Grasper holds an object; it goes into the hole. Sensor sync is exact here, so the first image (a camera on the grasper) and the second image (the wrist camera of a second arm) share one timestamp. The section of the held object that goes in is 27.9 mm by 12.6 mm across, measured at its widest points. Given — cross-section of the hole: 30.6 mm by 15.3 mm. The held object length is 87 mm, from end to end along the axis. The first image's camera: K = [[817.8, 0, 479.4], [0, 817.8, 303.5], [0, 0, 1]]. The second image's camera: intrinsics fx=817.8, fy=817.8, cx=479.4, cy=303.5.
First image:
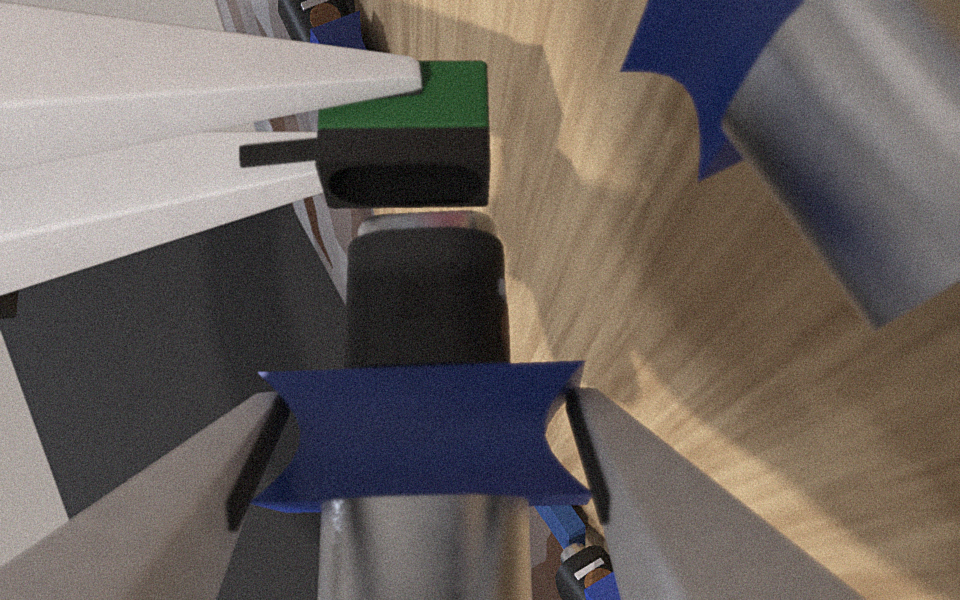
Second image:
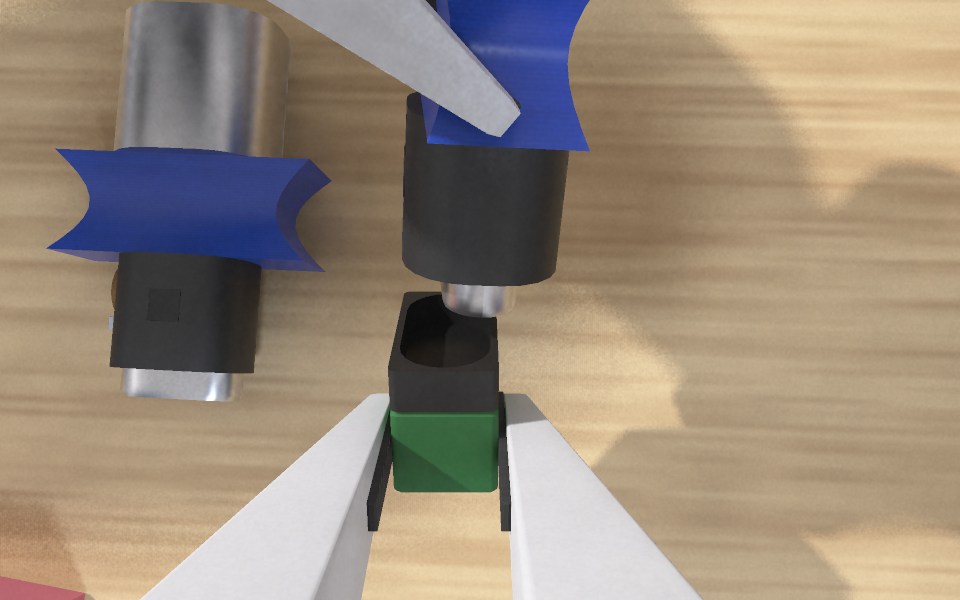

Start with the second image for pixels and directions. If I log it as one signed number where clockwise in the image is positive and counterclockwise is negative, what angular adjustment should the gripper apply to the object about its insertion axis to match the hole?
5.2°
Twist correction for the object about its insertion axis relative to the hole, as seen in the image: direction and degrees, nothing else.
clockwise 5.2°
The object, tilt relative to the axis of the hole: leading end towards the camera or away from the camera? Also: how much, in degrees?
0.3 degrees away
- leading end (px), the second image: (474, 286)
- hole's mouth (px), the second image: (446, 327)
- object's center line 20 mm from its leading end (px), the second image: (482, 177)
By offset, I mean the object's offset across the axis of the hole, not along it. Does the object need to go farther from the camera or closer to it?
Closer to the camera, by 4.0 mm.
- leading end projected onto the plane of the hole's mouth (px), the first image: (427, 197)
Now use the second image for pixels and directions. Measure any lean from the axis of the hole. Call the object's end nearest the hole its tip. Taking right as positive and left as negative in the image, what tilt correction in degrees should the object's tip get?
4.0°
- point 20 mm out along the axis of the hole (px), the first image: (404, 277)
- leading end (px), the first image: (427, 224)
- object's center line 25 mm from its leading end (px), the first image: (427, 344)
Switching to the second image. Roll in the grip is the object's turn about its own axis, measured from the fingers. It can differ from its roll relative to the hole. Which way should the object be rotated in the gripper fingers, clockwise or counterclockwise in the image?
Clockwise
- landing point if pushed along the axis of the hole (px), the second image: (474, 317)
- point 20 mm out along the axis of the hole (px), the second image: (444, 219)
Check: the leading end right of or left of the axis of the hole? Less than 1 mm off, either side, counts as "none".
right
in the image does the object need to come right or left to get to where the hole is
left
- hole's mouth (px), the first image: (405, 185)
